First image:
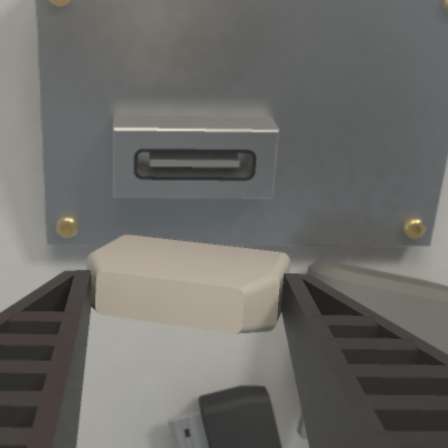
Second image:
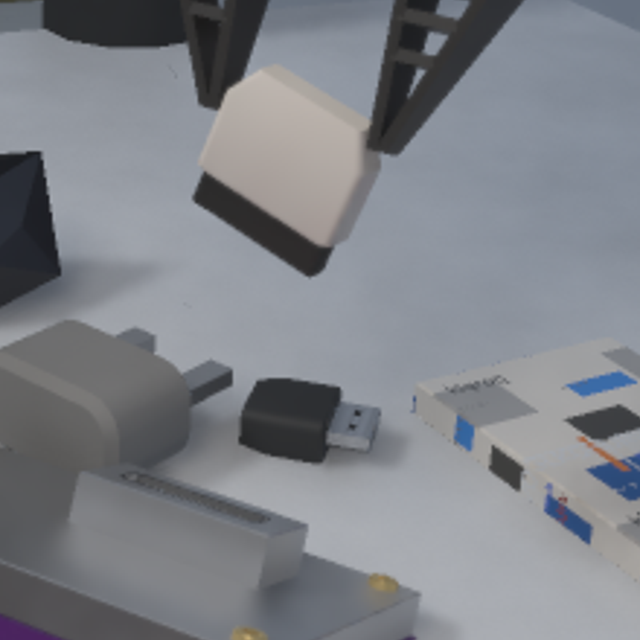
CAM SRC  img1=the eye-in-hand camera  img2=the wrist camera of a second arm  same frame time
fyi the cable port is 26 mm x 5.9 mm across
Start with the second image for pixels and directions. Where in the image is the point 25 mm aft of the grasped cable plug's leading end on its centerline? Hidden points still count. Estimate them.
[313, 108]
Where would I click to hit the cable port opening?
[194, 497]
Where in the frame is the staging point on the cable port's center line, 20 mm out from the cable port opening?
[219, 385]
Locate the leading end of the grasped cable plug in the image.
[256, 235]
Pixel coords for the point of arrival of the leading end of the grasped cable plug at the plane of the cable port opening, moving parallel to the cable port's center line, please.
[196, 500]
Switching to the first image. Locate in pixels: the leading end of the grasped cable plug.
[210, 259]
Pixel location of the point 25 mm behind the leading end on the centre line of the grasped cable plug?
[171, 297]
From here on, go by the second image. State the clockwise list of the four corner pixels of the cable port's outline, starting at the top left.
[121, 476], [137, 473], [268, 518], [253, 522]
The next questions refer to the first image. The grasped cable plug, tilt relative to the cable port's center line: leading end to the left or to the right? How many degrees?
right, 14.0 degrees
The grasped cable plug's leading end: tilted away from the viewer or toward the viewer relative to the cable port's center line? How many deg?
away, 20.2 degrees
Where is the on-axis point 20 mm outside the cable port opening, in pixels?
[202, 202]
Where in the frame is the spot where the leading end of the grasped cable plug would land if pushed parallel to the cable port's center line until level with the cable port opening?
[189, 157]
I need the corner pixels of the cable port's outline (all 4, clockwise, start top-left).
[137, 151], [253, 153], [251, 177], [137, 176]
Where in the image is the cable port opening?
[195, 164]
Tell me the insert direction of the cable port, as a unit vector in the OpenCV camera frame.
[-0.05, -0.41, 0.91]
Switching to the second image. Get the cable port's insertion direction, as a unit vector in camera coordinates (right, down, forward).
[-0.22, 0.97, 0.10]
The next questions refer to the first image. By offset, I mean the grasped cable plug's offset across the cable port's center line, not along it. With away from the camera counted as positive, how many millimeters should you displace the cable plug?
1.9 mm
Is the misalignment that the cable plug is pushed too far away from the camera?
No
